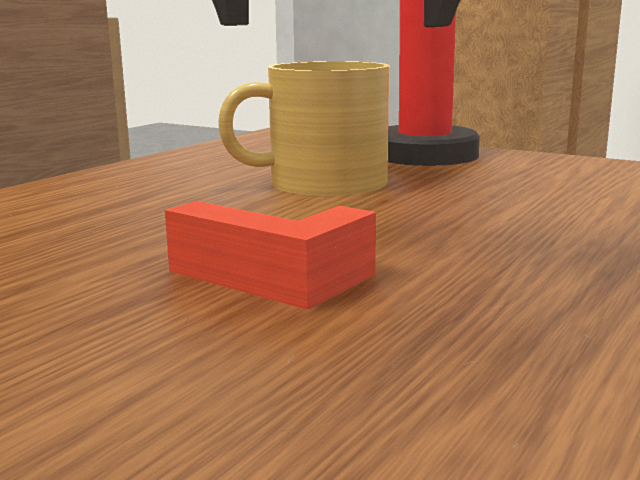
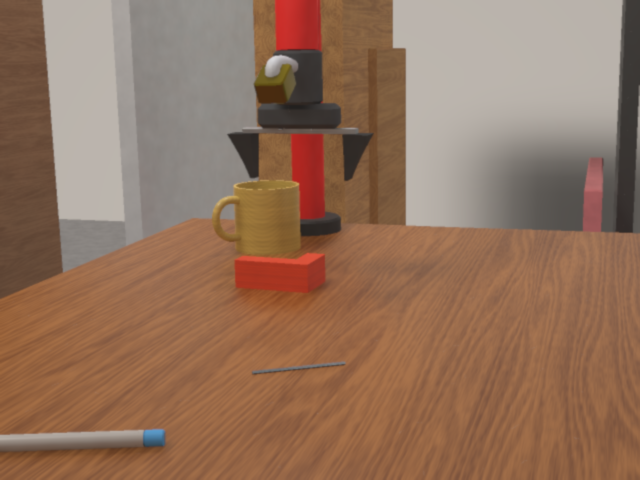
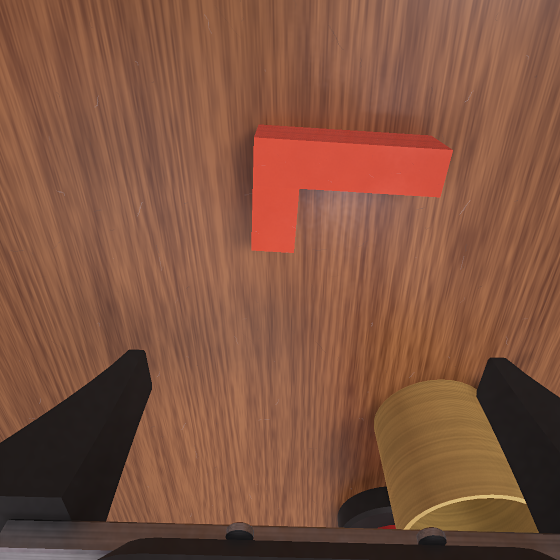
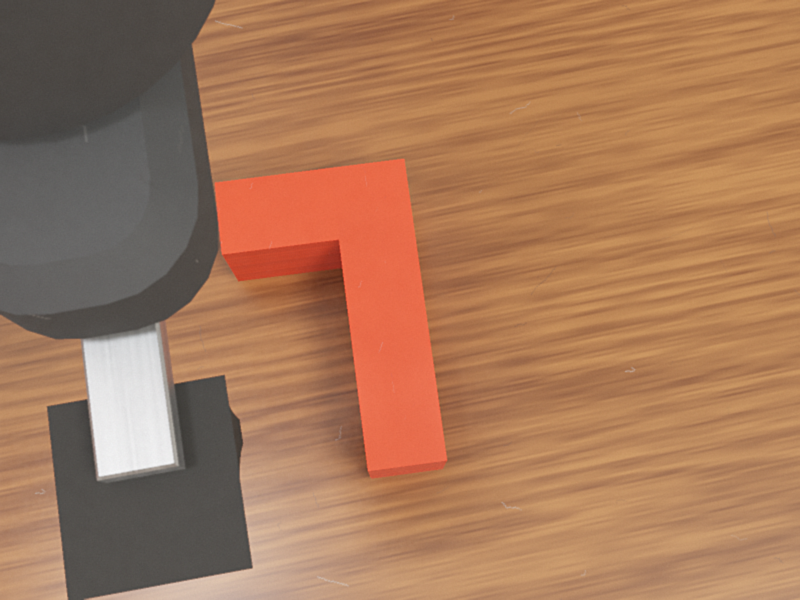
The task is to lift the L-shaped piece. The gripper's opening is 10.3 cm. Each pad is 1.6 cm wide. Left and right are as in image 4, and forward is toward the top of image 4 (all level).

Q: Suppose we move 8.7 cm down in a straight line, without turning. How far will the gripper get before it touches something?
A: All the way
